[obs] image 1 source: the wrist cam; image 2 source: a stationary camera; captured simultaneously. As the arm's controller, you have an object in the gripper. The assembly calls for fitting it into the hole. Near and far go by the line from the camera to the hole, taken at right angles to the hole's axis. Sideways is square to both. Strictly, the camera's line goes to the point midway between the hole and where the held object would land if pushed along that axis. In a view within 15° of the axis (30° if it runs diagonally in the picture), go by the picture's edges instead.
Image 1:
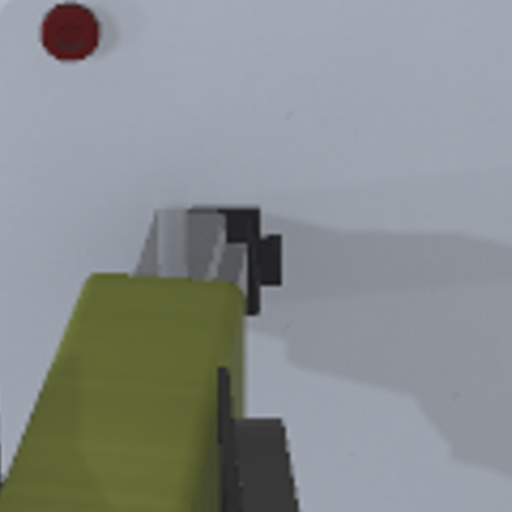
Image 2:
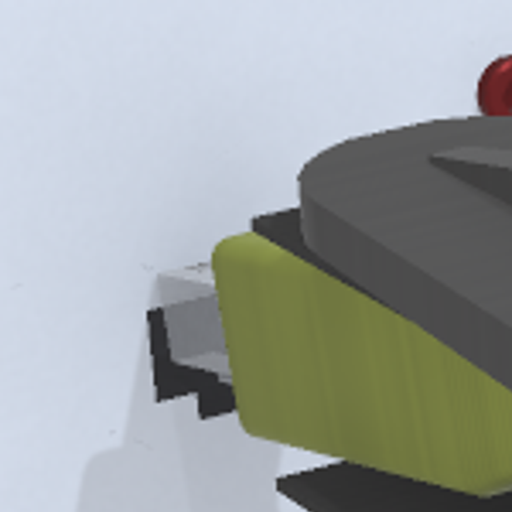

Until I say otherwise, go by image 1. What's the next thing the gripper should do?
Swing the object's back end 11° right, pivoting on its leading end. Shift the object 3.0 mm right and 0.8 mm farther from the camera. Then slide it straight in.
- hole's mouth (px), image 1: [223, 262]
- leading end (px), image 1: [192, 261]
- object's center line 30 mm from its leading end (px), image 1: [135, 452]
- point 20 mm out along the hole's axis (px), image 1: [234, 378]
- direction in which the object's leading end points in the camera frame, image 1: [0.17, -0.37, 0.91]
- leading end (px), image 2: [234, 300]
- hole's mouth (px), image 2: [225, 338]
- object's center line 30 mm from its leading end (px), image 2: [413, 336]
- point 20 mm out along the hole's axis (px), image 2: [351, 414]
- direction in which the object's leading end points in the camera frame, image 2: [-0.48, -0.17, 0.86]
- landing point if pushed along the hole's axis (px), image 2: [229, 297]
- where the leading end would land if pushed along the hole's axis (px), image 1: [192, 257]

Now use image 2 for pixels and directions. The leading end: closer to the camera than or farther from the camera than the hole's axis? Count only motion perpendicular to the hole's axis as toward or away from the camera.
closer

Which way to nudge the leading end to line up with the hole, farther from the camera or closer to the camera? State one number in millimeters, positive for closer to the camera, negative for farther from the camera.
-1.5
